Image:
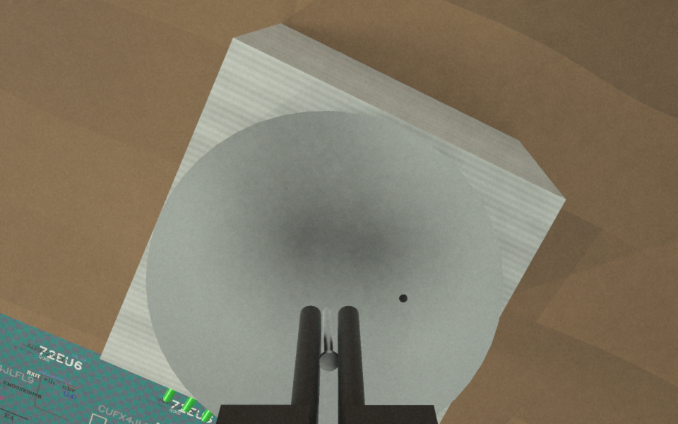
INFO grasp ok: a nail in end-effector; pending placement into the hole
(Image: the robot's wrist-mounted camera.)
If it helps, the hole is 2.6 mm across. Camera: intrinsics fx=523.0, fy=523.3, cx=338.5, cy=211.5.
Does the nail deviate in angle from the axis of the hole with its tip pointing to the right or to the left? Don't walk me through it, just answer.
Left
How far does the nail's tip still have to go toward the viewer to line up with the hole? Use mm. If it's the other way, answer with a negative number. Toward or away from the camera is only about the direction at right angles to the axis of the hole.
-8.5
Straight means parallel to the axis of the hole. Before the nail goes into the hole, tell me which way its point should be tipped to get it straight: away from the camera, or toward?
Away
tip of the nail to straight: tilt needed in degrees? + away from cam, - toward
+4°
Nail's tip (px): (326, 307)
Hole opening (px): (403, 298)
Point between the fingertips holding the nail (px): (329, 329)
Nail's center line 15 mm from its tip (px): (327, 335)
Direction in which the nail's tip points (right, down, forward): [-0.05, -0.26, 0.96]
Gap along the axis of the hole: 21.0 mm
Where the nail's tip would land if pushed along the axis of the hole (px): (328, 280)
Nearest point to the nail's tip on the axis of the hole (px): (412, 327)
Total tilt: 5°
